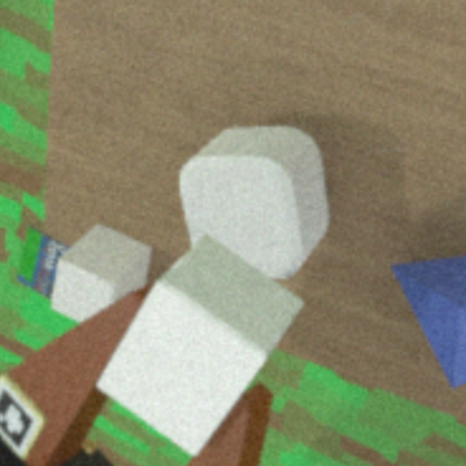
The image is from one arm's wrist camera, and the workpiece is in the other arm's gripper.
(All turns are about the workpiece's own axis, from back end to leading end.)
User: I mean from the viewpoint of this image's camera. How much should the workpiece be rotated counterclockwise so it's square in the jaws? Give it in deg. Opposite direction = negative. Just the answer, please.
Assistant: -15
